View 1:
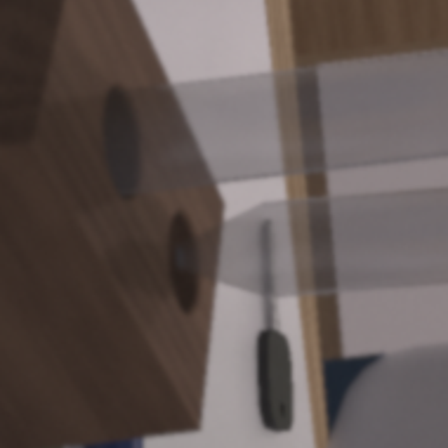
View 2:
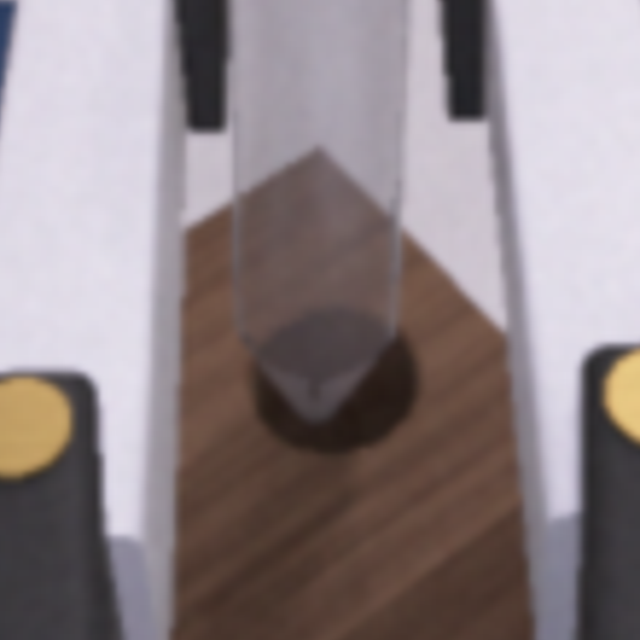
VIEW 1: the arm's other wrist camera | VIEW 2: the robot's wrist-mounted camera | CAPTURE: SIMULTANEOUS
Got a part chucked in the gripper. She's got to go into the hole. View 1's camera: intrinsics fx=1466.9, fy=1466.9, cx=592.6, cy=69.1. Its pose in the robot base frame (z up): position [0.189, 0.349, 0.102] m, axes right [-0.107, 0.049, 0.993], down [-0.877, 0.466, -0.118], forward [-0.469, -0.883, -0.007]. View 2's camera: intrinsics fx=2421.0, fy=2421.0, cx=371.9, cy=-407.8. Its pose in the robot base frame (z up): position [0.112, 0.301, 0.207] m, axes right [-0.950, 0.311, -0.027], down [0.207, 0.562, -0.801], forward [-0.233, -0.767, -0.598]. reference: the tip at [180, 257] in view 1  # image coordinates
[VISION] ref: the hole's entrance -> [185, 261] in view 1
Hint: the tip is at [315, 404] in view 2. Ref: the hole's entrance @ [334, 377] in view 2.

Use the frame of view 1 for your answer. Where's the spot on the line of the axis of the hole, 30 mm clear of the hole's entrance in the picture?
[415, 234]

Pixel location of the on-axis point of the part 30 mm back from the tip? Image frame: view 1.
[415, 237]

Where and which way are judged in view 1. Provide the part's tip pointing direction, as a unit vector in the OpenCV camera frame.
[-1.00, 0.08, -0.04]

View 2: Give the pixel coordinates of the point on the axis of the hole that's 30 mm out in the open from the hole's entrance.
[318, 118]

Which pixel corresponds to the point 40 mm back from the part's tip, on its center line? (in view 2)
[320, 28]

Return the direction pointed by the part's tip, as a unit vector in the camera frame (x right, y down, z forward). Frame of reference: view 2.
[-0.02, 0.82, 0.57]

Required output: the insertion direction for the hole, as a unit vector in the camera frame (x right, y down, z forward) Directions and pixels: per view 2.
[0.03, 0.80, 0.60]

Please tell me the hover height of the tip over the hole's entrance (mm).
0.2 mm

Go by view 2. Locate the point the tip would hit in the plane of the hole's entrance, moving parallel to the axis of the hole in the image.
[315, 406]

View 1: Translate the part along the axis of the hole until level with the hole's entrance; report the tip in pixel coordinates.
[178, 257]

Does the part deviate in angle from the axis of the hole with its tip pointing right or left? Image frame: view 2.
left

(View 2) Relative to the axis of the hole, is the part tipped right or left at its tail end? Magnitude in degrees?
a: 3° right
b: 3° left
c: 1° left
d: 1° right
a

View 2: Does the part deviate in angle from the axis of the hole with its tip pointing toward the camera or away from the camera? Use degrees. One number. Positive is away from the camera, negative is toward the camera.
-2

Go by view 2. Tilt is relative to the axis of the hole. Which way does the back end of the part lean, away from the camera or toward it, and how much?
Away from the camera, 2 degrees.

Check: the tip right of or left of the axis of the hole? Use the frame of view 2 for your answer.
left

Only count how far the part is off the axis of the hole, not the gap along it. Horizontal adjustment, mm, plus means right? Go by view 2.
1.6 mm

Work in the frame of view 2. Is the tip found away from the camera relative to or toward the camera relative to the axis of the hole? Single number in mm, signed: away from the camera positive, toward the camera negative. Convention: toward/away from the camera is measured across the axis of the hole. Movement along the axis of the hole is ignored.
-2.5

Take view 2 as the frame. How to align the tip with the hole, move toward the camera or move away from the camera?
away
